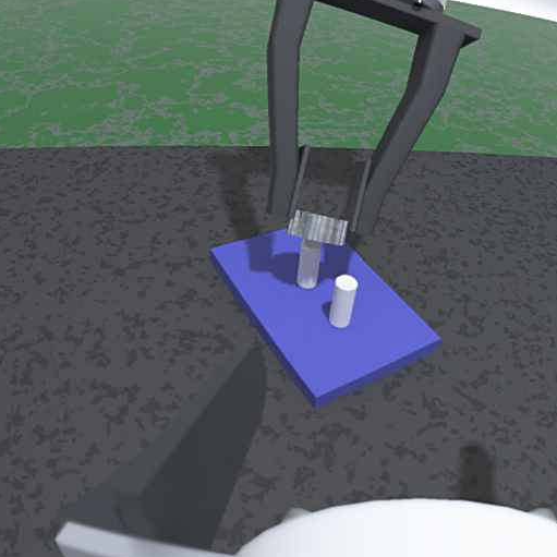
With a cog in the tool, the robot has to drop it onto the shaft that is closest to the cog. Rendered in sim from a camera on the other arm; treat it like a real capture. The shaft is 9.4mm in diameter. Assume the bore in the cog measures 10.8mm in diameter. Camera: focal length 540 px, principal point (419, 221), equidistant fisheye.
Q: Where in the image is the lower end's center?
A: (314, 238)
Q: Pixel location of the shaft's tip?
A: (312, 243)
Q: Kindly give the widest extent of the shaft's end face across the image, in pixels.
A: 17 px
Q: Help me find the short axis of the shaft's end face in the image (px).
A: 10 px
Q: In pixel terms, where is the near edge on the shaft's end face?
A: (311, 248)
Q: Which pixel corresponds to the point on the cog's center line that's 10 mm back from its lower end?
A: (319, 216)
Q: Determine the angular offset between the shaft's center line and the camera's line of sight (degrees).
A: 52 deg
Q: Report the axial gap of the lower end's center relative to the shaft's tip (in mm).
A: 7.4 mm
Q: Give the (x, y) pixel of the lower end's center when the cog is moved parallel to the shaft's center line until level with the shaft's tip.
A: (312, 252)
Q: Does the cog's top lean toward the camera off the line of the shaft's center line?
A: No
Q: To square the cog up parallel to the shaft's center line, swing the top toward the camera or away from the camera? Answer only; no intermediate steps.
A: Toward
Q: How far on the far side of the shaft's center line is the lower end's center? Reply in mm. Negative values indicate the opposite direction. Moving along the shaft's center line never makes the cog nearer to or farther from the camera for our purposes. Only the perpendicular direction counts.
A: -6.4
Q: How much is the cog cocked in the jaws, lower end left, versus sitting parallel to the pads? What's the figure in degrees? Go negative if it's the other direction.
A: 0
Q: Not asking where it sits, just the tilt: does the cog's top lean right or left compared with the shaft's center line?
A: Right
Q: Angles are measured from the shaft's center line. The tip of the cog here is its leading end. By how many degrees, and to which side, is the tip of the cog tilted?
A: 5° to the left
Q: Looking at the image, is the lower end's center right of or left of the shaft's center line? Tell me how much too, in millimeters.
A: Right, 0.9 mm
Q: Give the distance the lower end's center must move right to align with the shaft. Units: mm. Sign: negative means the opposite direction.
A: -0.9
